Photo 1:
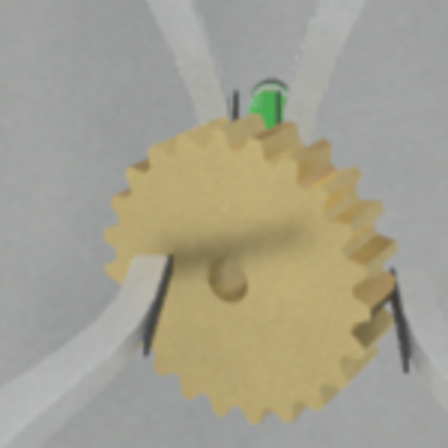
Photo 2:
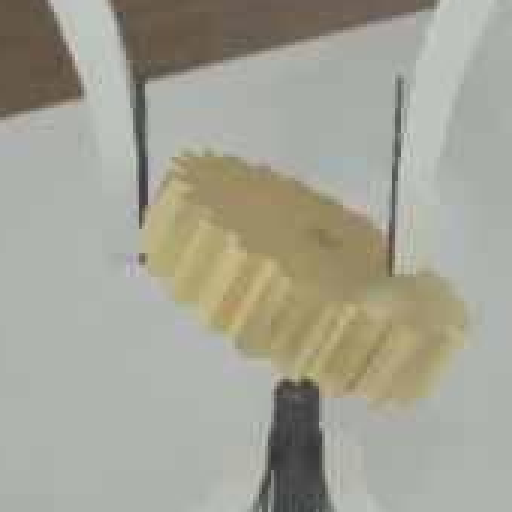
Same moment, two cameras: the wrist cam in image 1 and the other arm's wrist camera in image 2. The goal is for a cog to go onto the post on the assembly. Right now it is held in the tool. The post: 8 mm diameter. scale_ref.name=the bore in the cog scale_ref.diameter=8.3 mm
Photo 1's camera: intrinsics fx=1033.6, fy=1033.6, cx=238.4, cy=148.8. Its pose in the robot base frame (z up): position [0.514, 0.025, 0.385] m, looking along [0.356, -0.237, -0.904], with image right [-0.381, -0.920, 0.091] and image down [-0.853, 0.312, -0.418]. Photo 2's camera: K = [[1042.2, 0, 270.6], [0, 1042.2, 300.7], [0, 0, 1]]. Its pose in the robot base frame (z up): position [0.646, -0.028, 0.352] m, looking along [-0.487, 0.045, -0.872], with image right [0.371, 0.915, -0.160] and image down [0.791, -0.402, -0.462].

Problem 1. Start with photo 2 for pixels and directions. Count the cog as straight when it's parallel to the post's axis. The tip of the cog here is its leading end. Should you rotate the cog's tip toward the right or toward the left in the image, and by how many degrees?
Toward the right, 27°

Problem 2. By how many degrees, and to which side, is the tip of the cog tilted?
27° to the left

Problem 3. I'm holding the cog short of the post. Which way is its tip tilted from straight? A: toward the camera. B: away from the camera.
B

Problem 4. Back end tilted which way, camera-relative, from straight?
Toward the camera.
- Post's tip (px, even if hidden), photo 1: (254, 227)
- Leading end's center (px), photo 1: (263, 256)
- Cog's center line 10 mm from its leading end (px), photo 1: (236, 274)
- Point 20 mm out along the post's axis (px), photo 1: (249, 267)
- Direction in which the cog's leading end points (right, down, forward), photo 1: [0.50, -0.24, 0.83]
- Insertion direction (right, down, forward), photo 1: [0.06, -0.29, 0.95]
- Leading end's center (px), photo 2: (285, 304)
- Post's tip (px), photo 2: (297, 384)
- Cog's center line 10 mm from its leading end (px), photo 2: (314, 253)
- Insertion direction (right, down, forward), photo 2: [-0.01, 0.94, 0.35]
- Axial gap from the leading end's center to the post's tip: 14.4 mm
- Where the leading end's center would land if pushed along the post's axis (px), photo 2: (283, 383)
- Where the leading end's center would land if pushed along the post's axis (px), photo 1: (266, 228)
